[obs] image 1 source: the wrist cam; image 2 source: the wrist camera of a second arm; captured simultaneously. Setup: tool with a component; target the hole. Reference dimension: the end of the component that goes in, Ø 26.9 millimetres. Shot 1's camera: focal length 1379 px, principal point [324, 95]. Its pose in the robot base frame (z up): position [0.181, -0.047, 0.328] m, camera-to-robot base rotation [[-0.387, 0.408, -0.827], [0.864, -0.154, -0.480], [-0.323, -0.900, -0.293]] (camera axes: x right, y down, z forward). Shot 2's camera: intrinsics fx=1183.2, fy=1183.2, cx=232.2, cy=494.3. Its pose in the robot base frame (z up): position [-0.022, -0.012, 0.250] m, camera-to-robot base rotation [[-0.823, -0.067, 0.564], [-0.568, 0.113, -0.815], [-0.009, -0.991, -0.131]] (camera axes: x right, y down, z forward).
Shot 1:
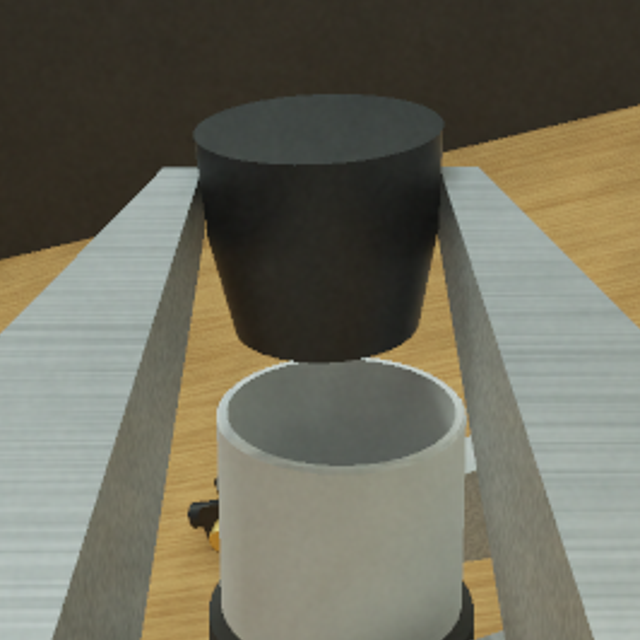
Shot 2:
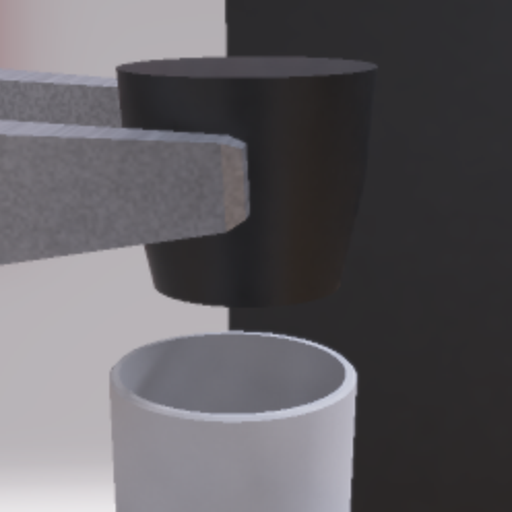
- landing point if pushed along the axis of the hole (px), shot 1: [327, 402]
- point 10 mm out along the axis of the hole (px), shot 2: [232, 289]
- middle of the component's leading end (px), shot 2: [246, 282]
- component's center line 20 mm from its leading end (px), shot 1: [320, 160]
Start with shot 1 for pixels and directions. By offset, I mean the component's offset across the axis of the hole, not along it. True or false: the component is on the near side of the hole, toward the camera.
False
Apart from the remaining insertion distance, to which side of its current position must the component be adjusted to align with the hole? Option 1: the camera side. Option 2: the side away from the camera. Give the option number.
1
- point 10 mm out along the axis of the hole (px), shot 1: [341, 330]
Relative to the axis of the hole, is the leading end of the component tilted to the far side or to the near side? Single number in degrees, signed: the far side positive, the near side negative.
1
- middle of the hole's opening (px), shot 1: [341, 408]
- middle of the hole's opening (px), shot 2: [232, 370]
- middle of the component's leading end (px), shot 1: [327, 322]
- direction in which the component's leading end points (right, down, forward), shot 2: [0.01, 0.91, 0.41]
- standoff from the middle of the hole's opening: 10.4 mm
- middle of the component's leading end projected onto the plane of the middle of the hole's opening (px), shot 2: [246, 366]
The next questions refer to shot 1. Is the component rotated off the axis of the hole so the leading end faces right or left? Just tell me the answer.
right
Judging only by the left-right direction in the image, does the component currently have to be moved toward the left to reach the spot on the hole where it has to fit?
No
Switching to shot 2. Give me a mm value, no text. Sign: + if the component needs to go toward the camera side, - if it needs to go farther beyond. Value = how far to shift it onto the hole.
1.4
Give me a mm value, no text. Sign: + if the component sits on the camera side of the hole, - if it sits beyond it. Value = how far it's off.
-1.4
